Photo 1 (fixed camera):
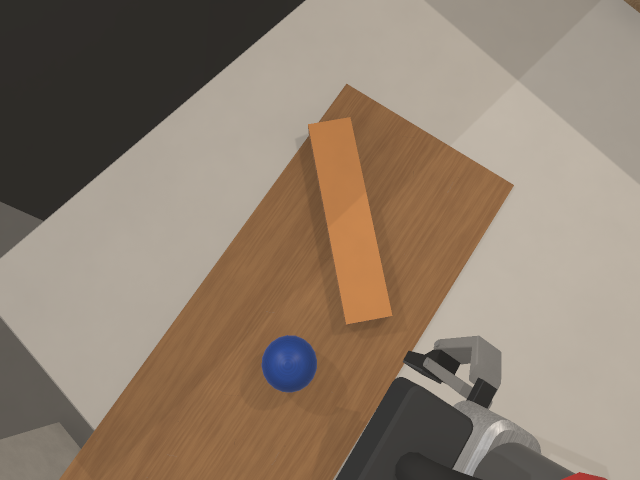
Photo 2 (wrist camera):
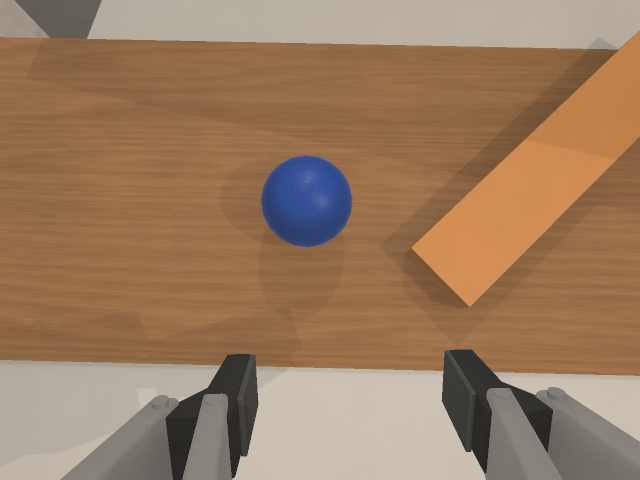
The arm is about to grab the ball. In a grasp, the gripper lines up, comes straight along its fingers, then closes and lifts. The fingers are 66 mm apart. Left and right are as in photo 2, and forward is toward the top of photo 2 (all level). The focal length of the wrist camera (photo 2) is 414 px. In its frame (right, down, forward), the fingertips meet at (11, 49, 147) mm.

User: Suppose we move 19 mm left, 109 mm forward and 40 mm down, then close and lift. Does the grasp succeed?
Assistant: No.

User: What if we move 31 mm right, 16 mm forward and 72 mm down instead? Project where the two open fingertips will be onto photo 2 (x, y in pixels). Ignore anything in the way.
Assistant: (336, 330) and (460, 328)

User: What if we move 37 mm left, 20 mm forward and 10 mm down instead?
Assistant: (166, 321) and (336, 317)
